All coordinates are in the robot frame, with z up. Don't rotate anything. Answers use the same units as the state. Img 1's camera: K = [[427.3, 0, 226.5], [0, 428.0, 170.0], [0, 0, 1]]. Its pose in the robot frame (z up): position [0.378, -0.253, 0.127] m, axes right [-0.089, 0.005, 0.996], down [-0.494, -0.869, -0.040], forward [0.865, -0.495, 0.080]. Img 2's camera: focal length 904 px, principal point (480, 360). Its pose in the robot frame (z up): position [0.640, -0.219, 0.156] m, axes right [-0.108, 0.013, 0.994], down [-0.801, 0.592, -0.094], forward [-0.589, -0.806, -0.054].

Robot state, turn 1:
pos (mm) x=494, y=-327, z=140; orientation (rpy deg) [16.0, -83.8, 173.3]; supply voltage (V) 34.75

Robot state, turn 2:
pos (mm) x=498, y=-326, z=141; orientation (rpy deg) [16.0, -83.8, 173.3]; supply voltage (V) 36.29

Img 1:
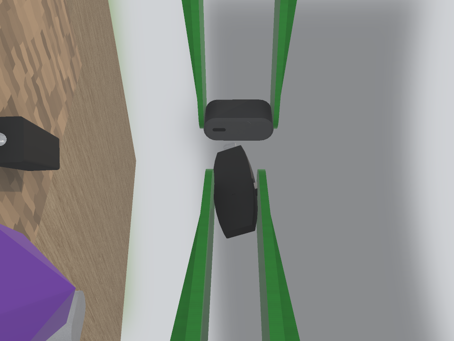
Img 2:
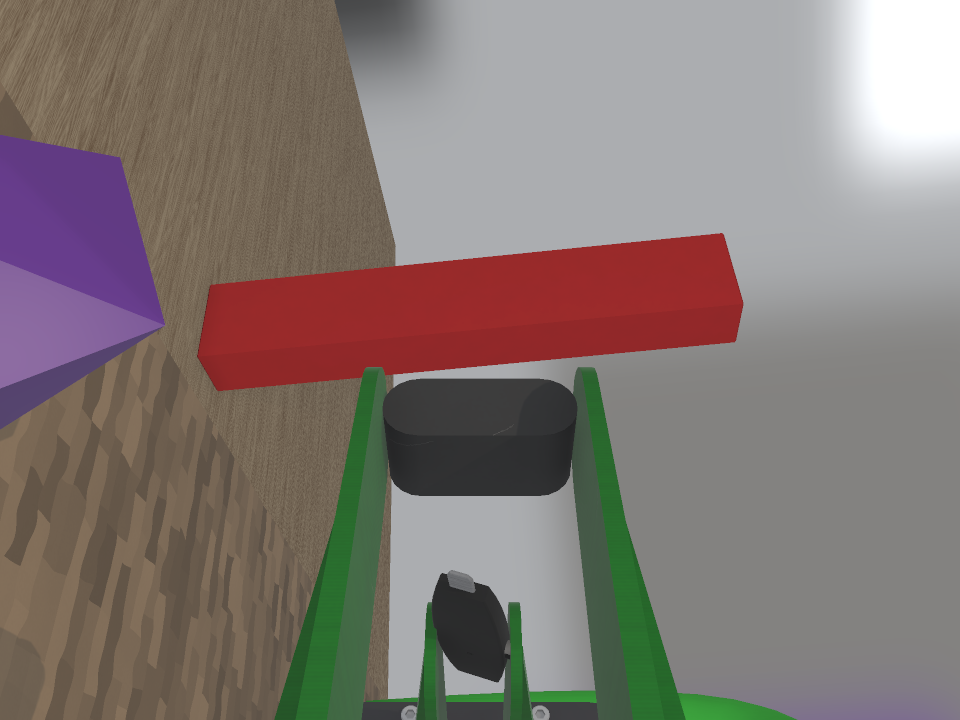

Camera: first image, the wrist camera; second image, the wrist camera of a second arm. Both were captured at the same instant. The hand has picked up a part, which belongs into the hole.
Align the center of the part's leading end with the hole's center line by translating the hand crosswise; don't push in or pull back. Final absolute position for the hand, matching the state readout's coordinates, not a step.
x=500, y=-333, z=137
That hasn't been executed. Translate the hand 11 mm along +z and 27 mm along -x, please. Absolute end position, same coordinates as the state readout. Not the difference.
x=471, y=-326, z=152
